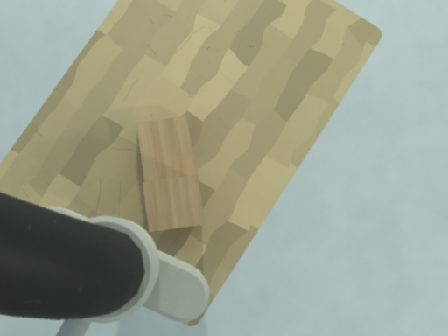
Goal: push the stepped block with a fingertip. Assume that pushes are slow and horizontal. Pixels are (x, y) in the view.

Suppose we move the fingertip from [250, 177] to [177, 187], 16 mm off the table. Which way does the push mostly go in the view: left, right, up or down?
left

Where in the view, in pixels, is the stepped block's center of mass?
[171, 188]

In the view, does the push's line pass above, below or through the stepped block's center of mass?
Through it

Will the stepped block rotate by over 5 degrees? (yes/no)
no
